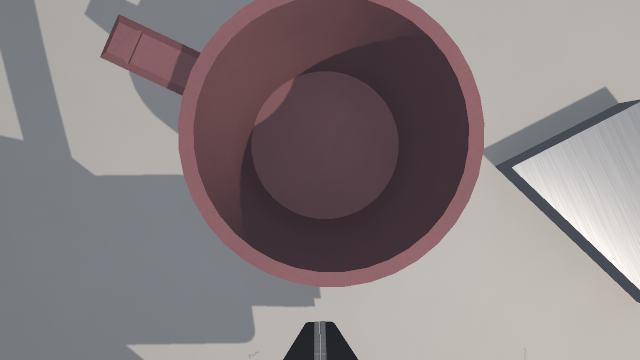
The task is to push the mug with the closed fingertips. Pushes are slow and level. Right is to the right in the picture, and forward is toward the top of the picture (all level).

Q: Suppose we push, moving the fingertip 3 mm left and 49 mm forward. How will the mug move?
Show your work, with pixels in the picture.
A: The push goes from (319, 326) to (313, 207).
In the picture, it goes mostly up.
The center of mass is at (309, 135).
The push's line passes through the center of mass.
Pushing up, through the center of mass, slides it with almost no turn.
Answer: It slides along with almost no turn.
